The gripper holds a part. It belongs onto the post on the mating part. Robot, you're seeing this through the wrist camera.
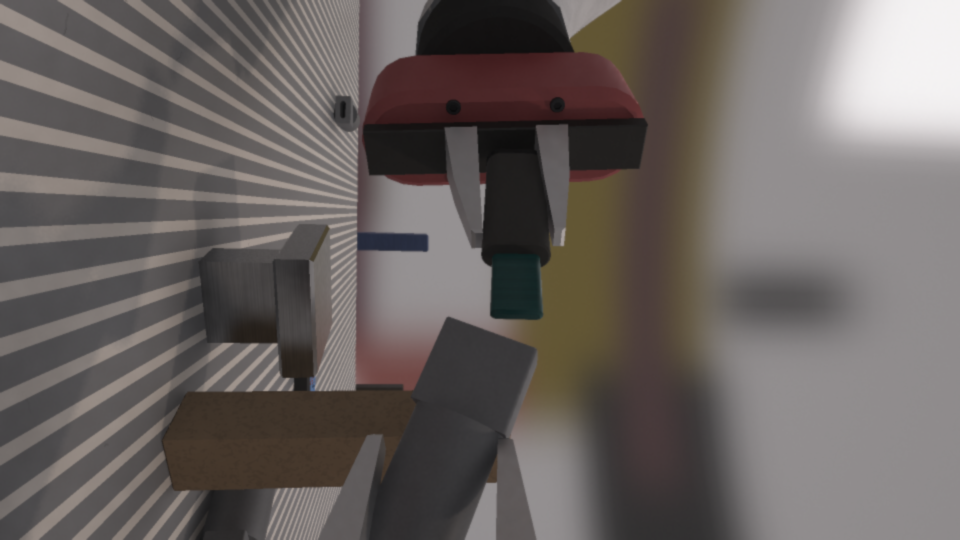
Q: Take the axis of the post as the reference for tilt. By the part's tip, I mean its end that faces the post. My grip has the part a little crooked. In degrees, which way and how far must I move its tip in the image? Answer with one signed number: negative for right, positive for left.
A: 21°
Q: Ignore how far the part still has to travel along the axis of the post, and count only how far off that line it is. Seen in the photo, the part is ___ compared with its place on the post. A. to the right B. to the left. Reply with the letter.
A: B
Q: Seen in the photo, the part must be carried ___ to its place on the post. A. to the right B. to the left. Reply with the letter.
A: A
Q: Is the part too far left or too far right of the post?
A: left
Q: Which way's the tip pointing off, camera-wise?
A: Toward the camera.
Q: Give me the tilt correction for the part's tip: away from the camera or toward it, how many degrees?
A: Away from the camera, 27°
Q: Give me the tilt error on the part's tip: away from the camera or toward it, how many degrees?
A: Toward the camera, 27°
